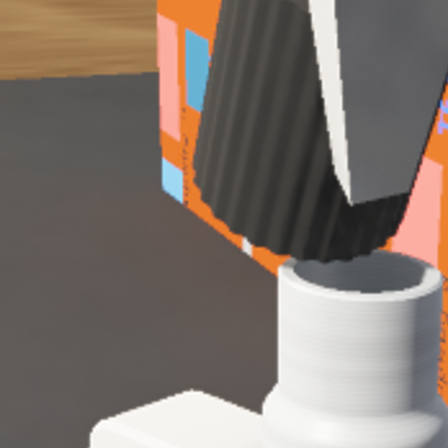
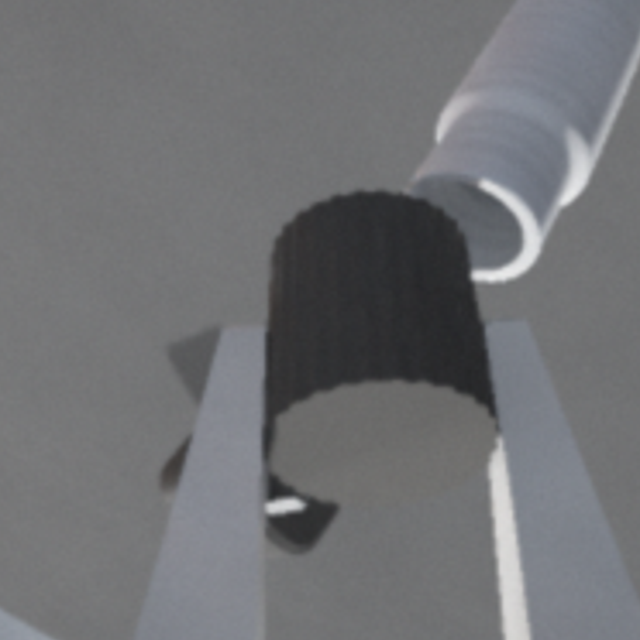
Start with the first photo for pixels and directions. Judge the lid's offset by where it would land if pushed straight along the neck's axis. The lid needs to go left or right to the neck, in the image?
Right

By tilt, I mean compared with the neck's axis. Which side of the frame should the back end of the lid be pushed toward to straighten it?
Left

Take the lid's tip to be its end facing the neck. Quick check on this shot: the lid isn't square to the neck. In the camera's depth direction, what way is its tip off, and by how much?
Away from the camera, 26°

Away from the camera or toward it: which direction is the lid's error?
Away from the camera.

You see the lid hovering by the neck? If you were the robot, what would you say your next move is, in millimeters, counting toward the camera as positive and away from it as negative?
+8 mm

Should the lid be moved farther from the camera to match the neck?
No
